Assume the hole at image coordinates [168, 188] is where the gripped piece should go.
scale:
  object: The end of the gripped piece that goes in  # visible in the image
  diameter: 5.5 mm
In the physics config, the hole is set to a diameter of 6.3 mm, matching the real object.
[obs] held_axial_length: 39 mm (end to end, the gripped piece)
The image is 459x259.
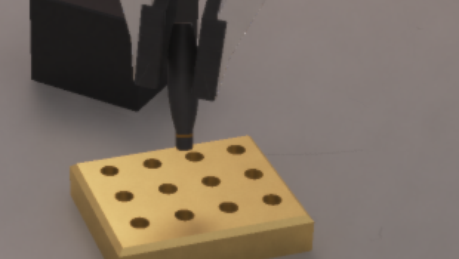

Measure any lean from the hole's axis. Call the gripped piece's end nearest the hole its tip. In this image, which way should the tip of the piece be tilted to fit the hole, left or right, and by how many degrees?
Left, 3 degrees

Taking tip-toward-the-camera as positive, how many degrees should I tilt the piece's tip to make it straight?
-21 degrees

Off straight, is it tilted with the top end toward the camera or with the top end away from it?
Top away

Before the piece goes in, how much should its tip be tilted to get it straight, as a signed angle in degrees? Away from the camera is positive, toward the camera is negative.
+21°

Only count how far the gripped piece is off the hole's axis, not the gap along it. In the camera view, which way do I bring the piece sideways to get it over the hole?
To the left

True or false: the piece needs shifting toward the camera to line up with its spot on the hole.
False

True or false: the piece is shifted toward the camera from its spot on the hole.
True
